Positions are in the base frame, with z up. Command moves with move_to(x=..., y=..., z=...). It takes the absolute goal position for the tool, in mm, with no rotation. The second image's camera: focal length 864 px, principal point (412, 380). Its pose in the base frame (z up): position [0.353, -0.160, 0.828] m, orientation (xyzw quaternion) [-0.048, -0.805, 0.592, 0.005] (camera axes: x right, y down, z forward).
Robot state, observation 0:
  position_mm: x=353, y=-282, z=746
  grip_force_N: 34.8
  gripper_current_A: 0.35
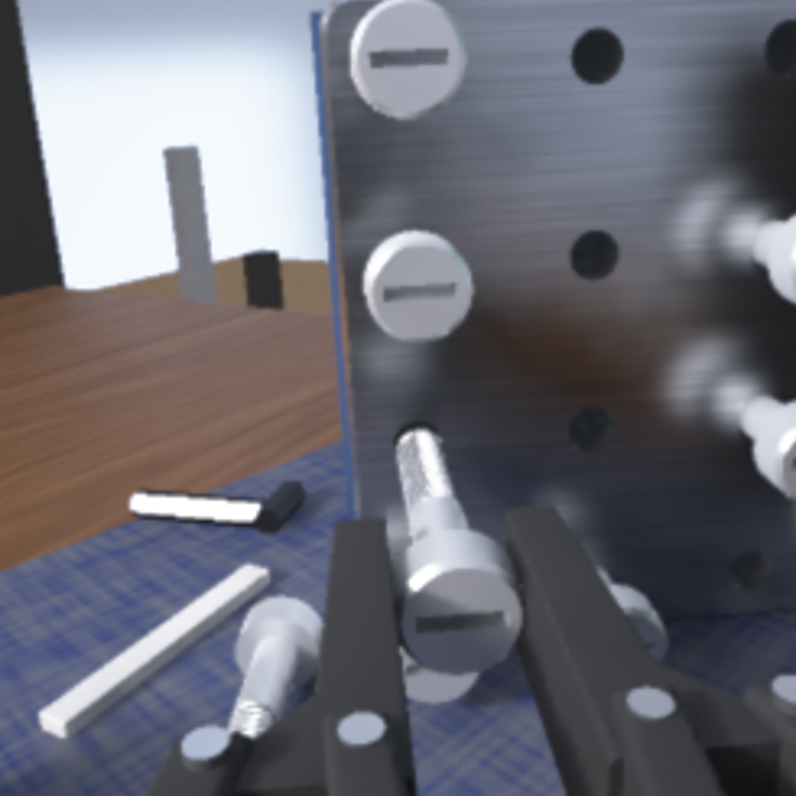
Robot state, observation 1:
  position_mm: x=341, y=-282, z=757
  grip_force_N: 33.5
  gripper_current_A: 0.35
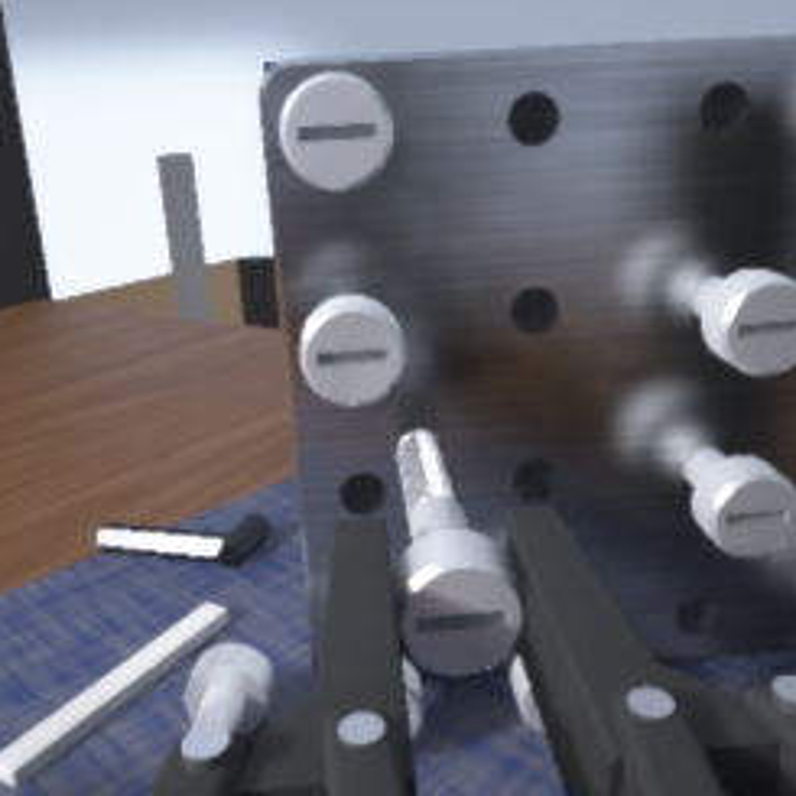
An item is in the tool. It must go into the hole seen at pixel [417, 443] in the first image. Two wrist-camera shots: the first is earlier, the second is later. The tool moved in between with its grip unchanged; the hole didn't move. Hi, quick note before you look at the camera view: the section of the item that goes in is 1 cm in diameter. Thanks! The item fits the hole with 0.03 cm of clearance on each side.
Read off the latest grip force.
33.5 N

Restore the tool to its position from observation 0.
move_to(x=353, y=-282, z=746)
